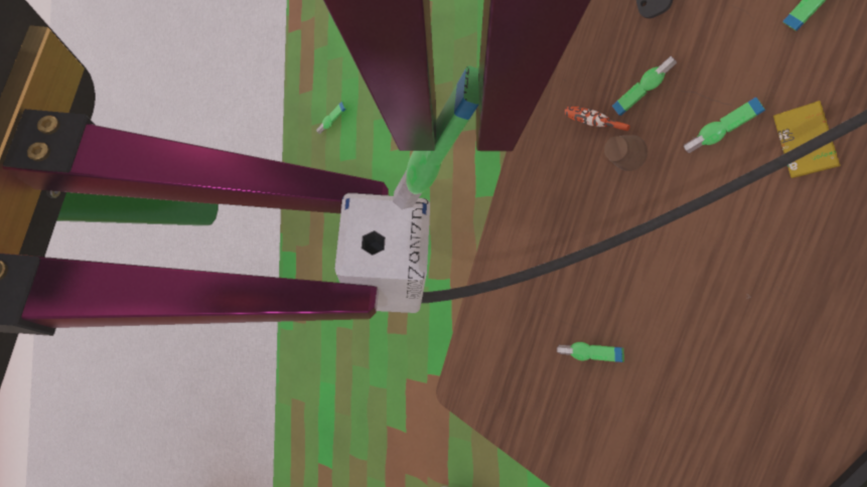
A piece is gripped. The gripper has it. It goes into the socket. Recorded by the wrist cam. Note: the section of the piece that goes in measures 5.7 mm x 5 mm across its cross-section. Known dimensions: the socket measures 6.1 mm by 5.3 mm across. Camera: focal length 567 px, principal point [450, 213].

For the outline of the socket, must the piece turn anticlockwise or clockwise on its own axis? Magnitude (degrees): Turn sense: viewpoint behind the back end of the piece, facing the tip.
anticlockwise, 5°
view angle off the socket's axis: 18°
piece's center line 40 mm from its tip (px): [466, 95]
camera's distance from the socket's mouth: 14.2 cm

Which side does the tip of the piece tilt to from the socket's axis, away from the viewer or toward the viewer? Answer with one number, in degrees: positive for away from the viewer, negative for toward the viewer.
-7

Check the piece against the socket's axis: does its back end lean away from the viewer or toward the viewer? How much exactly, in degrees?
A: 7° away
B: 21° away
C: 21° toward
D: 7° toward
A
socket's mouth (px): [373, 242]

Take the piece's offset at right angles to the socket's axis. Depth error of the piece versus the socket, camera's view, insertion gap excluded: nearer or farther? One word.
farther

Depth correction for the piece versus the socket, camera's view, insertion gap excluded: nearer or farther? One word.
nearer

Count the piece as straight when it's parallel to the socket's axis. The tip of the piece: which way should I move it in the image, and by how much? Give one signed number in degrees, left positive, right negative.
-16°

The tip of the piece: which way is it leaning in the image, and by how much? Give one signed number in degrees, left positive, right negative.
16°
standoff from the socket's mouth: 9.9 mm

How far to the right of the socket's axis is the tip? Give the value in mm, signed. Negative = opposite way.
+7.6
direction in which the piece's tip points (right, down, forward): [-0.35, 0.45, 0.82]
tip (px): [403, 199]
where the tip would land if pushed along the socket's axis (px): [402, 214]
